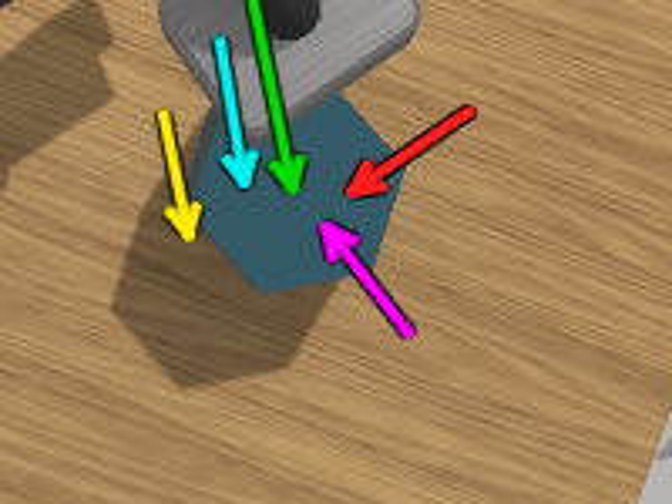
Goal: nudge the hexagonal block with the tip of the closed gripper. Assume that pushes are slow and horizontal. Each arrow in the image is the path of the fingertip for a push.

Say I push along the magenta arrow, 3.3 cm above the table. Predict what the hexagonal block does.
It slides along with almost no turn.
